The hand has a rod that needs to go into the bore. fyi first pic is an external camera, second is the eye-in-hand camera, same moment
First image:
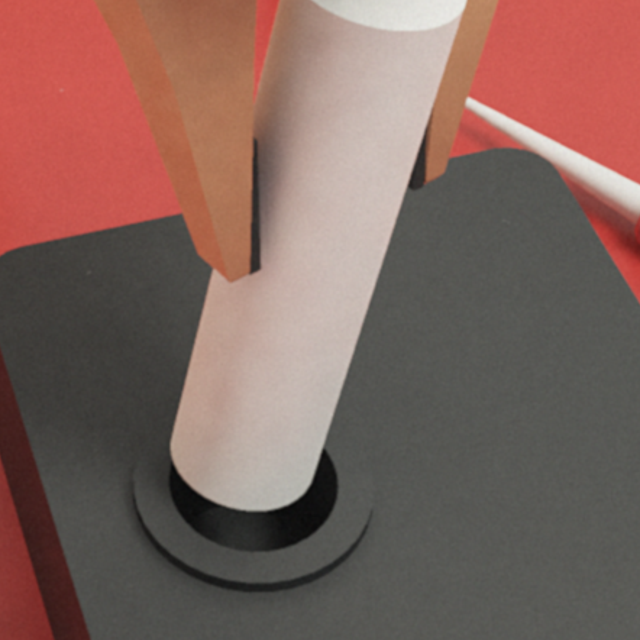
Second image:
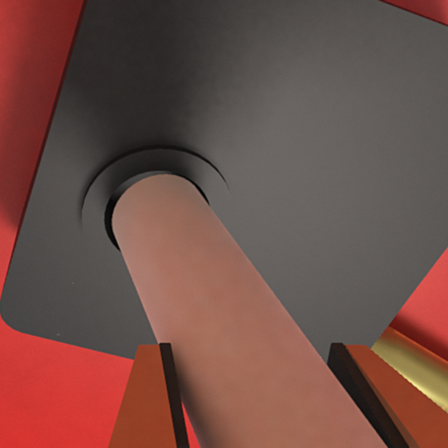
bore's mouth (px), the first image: (253, 481)
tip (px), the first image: (242, 455)
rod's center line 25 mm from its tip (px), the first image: (281, 317)
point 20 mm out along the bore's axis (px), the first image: (260, 385)
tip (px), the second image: (158, 217)
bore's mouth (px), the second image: (157, 219)
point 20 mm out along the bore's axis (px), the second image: (166, 275)
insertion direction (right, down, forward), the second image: [0.00, -0.51, 0.86]
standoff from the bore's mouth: 3 mm
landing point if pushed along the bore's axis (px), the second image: (156, 209)
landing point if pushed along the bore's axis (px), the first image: (241, 470)

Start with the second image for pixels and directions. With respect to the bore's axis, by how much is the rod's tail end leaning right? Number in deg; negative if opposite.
11

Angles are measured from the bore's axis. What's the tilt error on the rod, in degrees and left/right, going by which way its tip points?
11° left

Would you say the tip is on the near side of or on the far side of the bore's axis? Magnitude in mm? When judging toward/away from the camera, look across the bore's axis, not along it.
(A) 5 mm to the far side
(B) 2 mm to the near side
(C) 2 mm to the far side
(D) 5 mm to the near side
B

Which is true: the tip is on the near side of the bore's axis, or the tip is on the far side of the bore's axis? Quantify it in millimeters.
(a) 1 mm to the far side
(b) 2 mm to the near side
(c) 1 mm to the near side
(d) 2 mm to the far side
b

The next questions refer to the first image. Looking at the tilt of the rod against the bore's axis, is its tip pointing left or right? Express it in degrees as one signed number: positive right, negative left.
-8

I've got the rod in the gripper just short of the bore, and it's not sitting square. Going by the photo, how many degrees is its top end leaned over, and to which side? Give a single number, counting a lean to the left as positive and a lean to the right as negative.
-8°
